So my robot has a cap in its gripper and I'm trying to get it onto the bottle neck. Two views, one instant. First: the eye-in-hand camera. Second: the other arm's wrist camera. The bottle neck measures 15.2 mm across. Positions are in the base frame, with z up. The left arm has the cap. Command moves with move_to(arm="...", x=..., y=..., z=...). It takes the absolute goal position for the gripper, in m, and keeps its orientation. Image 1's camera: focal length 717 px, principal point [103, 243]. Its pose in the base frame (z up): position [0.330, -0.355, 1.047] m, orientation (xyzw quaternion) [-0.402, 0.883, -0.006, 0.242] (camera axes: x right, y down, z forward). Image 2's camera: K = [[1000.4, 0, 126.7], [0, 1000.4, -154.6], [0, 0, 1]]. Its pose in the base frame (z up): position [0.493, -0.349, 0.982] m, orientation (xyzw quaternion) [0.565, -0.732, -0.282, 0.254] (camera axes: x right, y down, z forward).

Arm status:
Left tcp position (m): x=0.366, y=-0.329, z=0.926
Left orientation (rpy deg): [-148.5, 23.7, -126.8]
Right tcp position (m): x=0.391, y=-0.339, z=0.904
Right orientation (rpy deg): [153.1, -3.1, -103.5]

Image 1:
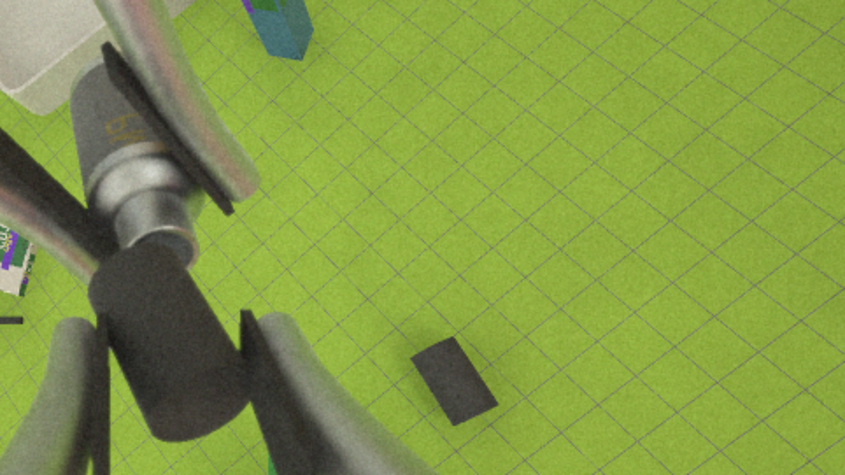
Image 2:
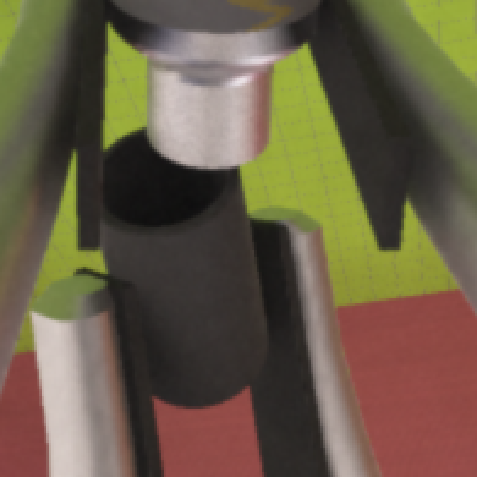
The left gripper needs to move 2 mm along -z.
move_to(arm="left", x=0.366, y=-0.329, z=0.924)

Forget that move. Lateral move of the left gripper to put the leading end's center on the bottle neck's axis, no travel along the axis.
move_to(arm="left", x=0.364, y=-0.334, z=0.924)
